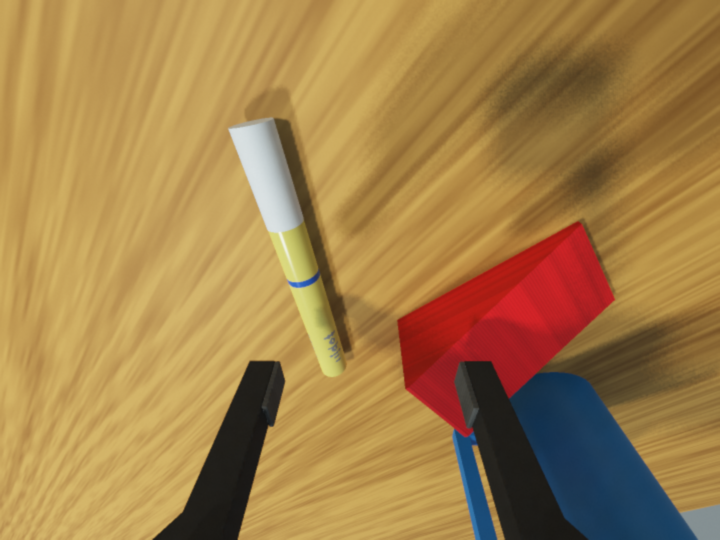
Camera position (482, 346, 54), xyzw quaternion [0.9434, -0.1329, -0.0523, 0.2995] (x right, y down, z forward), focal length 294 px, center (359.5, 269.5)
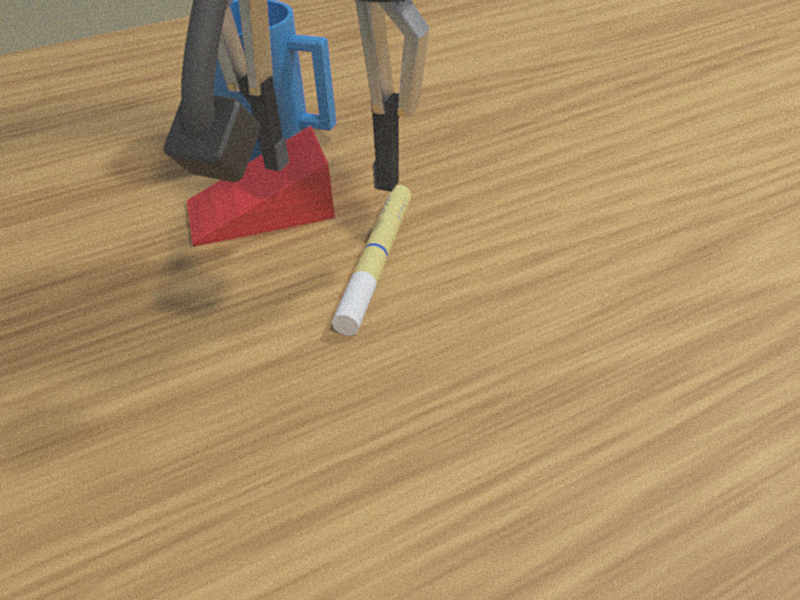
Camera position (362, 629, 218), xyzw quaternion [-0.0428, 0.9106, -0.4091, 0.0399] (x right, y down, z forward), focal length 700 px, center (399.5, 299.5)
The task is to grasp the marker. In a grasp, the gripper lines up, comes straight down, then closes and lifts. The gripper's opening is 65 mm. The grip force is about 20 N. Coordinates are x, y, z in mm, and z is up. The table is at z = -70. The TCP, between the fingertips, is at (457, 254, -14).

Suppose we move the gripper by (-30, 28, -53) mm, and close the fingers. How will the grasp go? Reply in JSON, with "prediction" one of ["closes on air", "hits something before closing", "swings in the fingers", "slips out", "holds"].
{"prediction": "holds"}
